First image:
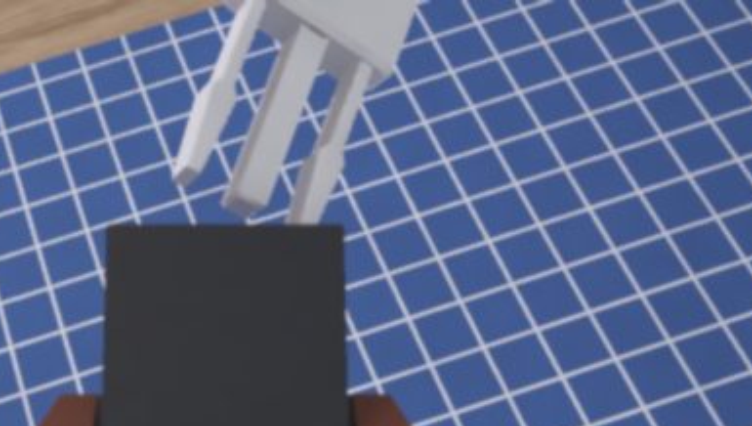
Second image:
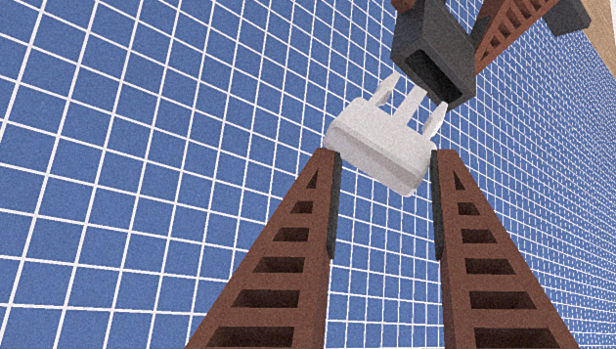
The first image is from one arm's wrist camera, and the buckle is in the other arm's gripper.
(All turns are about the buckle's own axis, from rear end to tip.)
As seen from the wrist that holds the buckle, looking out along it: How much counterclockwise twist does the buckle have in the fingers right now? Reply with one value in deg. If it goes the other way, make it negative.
-26
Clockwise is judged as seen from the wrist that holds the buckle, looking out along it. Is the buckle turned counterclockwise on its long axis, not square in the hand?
No
